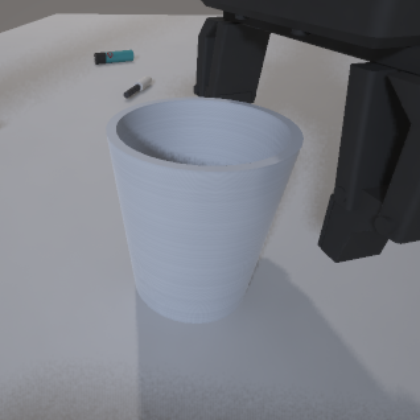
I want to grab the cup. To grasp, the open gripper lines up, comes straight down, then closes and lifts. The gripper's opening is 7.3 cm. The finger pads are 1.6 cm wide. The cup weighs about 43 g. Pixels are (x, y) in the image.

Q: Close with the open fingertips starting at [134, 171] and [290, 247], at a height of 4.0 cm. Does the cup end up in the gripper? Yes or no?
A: Yes
